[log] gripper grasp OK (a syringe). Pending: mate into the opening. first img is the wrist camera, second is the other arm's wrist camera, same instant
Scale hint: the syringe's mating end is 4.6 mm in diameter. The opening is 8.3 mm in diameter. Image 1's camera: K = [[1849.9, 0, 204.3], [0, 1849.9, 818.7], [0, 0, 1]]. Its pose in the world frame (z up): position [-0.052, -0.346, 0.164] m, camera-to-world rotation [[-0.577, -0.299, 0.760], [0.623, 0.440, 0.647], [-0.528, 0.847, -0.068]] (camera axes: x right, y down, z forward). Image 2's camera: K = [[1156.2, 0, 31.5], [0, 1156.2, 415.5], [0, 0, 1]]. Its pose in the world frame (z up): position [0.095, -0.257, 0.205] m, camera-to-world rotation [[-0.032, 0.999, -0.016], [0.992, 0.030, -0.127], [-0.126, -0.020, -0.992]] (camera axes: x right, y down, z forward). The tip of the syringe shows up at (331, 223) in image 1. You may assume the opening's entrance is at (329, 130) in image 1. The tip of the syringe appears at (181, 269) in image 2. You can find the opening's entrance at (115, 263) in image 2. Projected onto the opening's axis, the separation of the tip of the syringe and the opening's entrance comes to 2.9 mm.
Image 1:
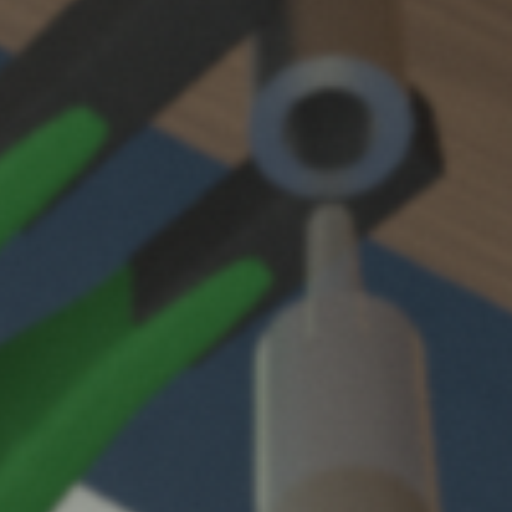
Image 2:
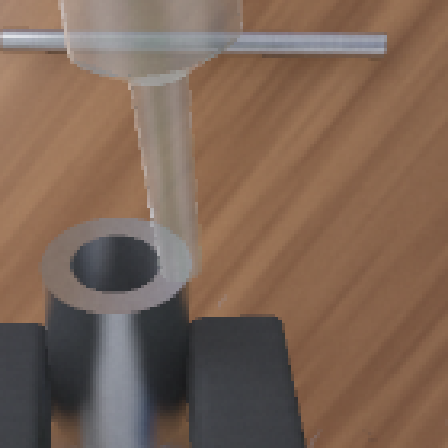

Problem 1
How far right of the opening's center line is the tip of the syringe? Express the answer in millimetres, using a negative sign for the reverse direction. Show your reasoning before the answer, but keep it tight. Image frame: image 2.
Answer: Tip at (181, 269), opening at (115, 263)
Gap along the axis ≈ 2.9 mm
Pushed straight in, it lands at (180, 294)
Its miss has a component of 65.0 px right
Scale that way ≈ 11.02 px/mm
Offset = 65.0 / 11.02 = 5.9 mm
Answer: 5.9

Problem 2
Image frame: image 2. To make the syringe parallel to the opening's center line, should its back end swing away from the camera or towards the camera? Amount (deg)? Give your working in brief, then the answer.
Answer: If it were straight, the syringe would be seen about 50° from end-on
It's seen about 55° from end-on
Its back end leans 55 - 50 = 5° away from the camera, so its tip points towards the camera
Answer: 5° towards

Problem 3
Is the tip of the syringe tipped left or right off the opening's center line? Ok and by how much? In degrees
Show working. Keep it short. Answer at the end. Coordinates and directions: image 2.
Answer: Tip at (181, 269)
20 mm back along its center line: (156, 54)
If it were straight, that would be at (186, 63)
The difference has a component of 30.4 px left
At about 13.28 px/mm, that's 30.4 / 13.28 = 2.3 mm
Its back end leans asin(2.3 / 20) = 7° that way, so its tip points right
Answer: 7° right

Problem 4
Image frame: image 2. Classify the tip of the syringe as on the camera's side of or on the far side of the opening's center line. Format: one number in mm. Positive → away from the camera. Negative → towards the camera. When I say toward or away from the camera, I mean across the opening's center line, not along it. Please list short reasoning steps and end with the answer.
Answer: Image 2: tip at (181, 269), opening at (115, 263)
Image 1: tip at (331, 223), opening at (329, 130)
Let g be the gap along the axis, d the offset away from image 2's camera, and s the offset to the right in image 2
s ≈ 5.9 mm
In image 2 it looks -0.7 mm out along the axis: 0.77 g + 0.64 d - 0.02 s = -0.7
In image 1 it looks 7.7 mm out along the axis: 0.59 g - 0.47 d + 0.66 s = 7.7
Solving: g = 2.9 mm, d = -4.4 mm
Answer: -4.4
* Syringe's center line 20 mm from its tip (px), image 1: (339, 353)
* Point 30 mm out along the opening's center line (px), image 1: (339, 375)
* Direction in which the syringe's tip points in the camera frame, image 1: [0.02, -0.74, 0.67]
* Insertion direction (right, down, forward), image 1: [0.01, -0.83, 0.56]
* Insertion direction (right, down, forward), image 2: [0.07, 0.68, 0.73]
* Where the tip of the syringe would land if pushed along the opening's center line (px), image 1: (331, 201)
